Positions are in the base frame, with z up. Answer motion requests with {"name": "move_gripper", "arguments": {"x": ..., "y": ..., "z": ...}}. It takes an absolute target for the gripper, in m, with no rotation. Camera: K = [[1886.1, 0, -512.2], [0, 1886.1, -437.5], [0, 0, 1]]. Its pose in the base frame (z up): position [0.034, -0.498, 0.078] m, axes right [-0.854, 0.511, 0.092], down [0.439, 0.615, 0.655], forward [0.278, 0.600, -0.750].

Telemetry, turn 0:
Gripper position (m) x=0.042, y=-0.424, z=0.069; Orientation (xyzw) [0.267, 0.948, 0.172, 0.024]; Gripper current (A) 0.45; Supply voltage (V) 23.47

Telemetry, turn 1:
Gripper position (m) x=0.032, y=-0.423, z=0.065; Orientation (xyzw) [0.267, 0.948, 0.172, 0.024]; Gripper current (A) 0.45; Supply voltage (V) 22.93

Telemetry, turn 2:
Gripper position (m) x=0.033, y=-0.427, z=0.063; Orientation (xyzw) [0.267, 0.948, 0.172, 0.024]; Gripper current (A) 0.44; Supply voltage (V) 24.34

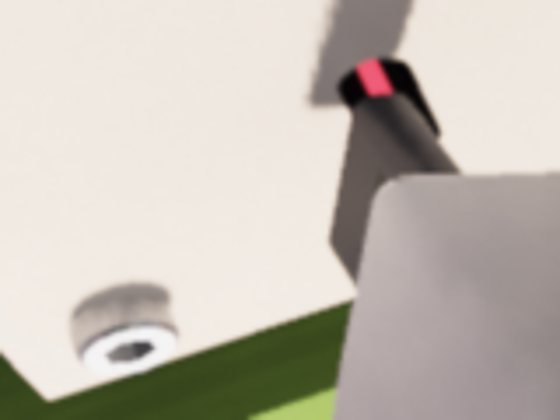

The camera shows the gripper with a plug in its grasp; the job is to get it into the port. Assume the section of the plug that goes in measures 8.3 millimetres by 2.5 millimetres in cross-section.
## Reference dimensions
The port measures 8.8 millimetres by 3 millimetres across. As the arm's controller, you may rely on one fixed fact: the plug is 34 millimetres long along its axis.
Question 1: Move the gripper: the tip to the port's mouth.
{"name": "move_gripper", "arguments": {"x": 0.031, "y": -0.426, "z": 0.061}}
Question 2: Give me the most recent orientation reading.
[0.267, 0.948, 0.172, 0.024]
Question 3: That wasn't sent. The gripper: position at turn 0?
x=0.042, y=-0.424, z=0.069
